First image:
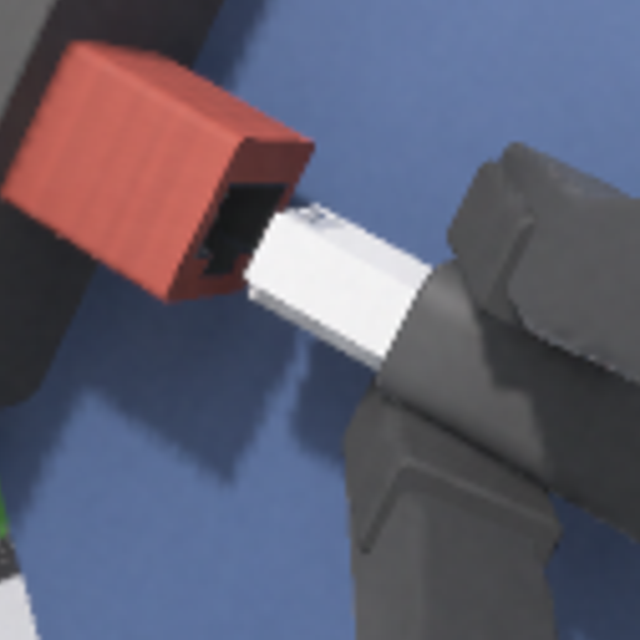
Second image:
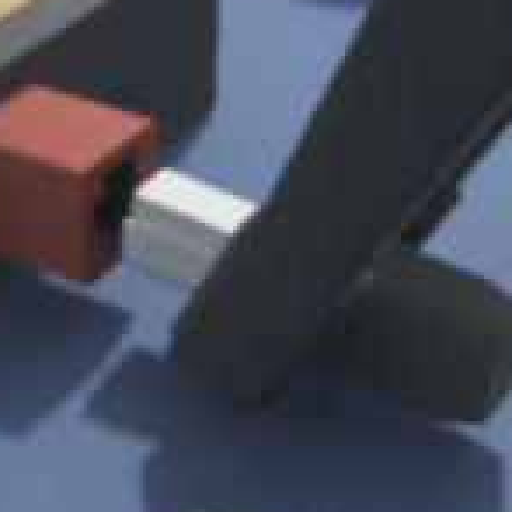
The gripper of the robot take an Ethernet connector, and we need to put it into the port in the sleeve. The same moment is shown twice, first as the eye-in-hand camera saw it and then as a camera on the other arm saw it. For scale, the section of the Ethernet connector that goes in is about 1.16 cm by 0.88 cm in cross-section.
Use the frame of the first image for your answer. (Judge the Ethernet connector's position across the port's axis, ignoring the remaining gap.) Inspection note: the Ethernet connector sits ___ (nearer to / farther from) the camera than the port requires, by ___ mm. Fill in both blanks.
Farther from, 1 mm

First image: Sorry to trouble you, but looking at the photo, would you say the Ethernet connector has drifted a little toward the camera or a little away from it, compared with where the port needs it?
away

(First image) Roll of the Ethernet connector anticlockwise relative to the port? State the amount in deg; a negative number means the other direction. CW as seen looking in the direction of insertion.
0

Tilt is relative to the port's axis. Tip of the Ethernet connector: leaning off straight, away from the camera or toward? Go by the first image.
Toward

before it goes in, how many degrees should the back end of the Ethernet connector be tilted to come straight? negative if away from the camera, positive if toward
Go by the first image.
+5°

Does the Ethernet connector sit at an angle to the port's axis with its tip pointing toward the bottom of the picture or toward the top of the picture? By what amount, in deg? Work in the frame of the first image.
down, 2°

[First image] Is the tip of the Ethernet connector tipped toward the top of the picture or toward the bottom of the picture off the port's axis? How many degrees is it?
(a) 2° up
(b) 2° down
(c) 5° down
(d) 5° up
b

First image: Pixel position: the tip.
(281, 239)

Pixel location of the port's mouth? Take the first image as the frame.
(243, 219)

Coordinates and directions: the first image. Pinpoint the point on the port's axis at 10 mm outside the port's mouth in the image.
(330, 271)

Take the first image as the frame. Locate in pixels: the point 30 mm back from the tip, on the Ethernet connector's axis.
(568, 400)

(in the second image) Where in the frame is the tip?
(146, 219)

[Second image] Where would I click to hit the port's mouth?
(120, 204)

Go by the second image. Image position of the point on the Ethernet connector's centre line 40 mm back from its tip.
(429, 337)

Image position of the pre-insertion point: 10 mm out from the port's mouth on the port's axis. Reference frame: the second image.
(185, 226)

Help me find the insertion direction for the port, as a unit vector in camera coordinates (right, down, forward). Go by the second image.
[-0.81, -0.35, 0.48]

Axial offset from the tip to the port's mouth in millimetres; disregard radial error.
4 mm

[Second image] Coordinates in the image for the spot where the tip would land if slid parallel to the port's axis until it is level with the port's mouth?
(120, 210)

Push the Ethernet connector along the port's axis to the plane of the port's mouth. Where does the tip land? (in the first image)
(246, 219)
